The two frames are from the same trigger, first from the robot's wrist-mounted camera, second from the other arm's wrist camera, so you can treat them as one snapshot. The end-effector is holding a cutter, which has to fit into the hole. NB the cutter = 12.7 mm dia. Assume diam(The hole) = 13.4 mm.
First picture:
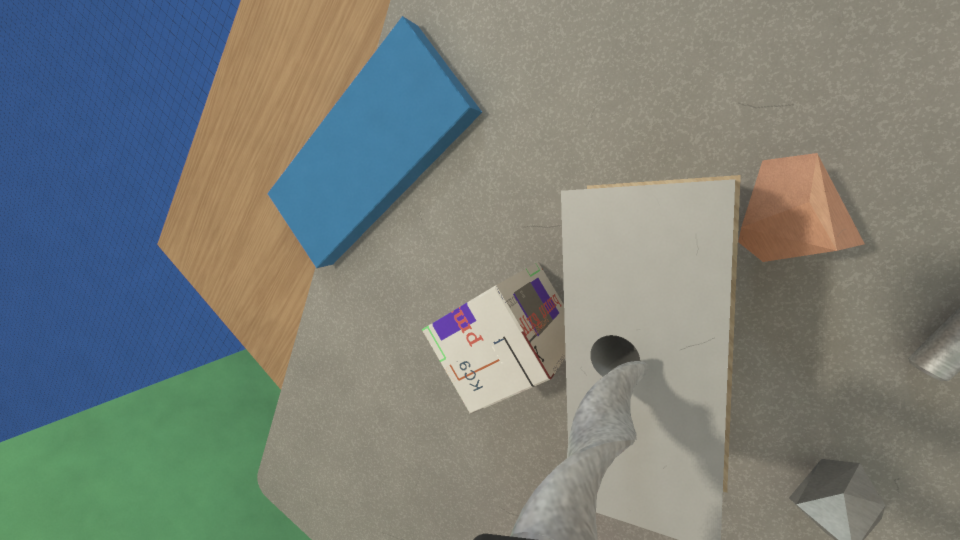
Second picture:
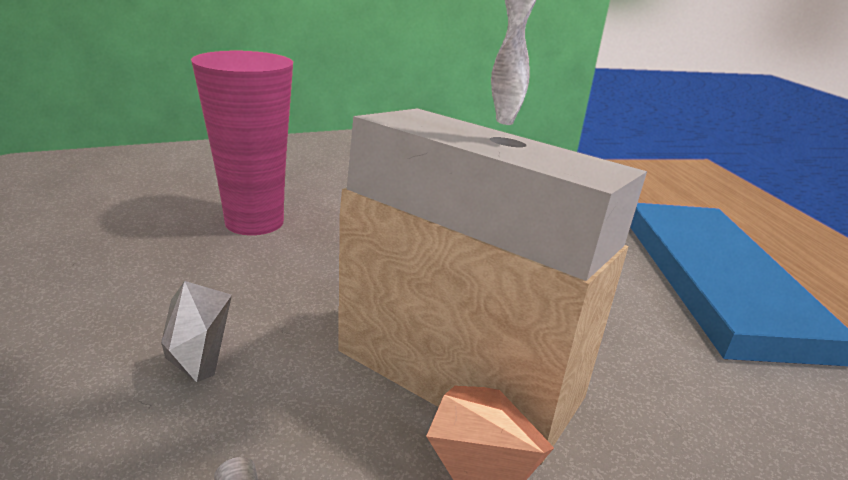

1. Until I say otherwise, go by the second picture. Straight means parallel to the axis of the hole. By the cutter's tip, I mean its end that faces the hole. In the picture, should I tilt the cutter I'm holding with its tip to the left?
Yes
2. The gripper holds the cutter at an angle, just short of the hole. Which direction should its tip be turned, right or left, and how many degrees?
Left, 4 degrees
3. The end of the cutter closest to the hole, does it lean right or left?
It leans right.
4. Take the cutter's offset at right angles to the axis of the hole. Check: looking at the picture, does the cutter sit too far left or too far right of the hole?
Too far left
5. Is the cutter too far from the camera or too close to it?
Too close to the camera, by 3.9 mm.
